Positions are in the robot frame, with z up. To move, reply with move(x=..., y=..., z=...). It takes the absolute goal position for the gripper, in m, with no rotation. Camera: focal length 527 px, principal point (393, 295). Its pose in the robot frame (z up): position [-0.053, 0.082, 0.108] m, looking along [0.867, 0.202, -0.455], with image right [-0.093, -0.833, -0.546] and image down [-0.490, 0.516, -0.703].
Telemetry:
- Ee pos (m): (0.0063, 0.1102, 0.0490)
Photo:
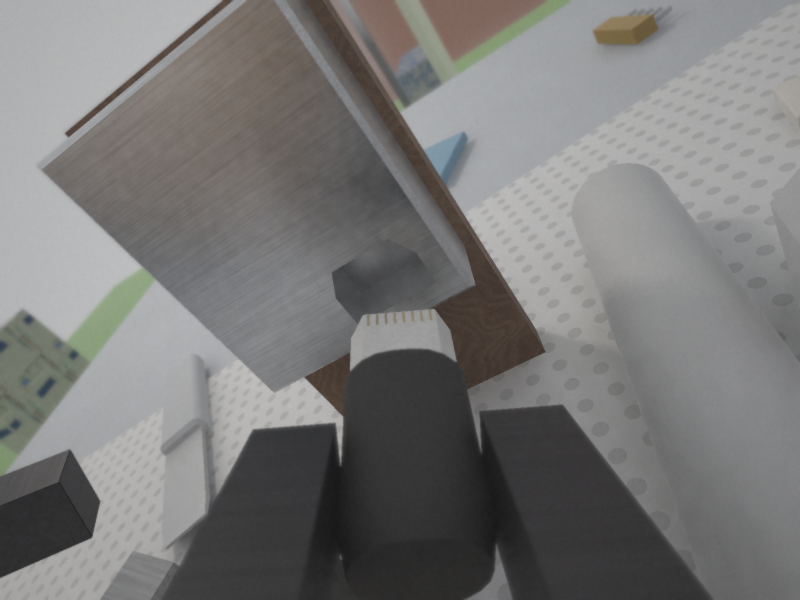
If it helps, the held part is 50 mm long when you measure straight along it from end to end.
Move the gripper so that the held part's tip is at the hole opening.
move(x=0.0188, y=0.1093, z=0.0573)
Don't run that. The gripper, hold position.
move(x=0.0063, y=0.1102, z=0.0490)
